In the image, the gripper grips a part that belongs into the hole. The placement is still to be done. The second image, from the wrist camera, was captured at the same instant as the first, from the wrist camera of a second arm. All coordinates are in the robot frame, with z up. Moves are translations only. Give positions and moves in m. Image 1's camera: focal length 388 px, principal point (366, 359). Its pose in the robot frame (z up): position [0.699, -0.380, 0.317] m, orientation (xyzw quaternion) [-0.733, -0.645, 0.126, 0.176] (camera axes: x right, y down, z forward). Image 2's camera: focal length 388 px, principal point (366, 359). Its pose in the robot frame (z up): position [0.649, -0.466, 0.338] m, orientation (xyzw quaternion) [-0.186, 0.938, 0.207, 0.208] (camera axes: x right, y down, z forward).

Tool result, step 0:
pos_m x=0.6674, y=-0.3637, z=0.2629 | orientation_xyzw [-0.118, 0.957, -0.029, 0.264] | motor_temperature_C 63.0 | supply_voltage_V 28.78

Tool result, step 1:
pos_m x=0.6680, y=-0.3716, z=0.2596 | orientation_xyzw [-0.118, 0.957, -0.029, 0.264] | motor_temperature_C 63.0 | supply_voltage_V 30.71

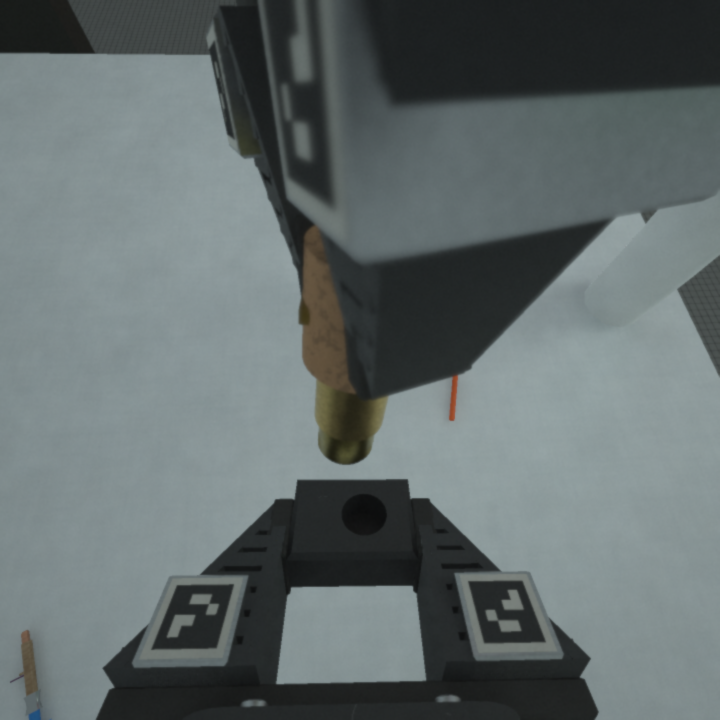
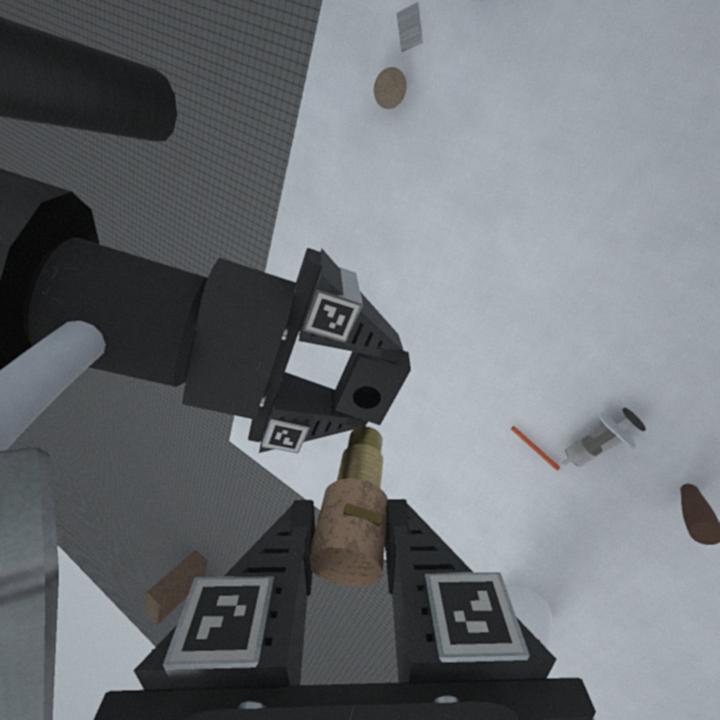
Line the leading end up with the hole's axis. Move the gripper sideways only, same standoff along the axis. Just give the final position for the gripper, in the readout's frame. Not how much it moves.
x=0.6675, y=-0.3666, z=0.2590

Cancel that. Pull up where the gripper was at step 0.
x=0.6674, y=-0.3637, z=0.2629

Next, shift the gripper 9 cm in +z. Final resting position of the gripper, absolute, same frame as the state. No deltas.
x=0.6680, y=-0.3716, z=0.3496
